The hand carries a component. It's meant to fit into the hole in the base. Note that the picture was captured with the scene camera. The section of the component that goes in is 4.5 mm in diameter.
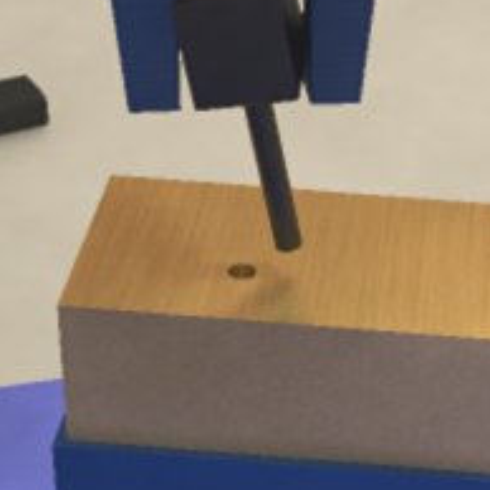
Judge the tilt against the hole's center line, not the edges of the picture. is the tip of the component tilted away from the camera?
yes

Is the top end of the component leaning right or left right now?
Left

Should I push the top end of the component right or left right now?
Right

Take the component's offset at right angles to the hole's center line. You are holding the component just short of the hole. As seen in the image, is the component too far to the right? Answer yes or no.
Yes

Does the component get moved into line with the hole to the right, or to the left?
left

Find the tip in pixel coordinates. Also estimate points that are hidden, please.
(288, 244)

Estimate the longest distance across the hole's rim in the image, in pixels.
30 px

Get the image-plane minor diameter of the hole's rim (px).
16 px

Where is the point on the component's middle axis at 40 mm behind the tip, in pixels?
(239, 20)

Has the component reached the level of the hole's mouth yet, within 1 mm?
no

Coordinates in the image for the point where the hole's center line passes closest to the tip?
(241, 244)

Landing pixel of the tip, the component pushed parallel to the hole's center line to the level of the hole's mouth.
(288, 271)

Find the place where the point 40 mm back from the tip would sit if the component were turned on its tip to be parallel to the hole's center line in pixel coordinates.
(291, 12)
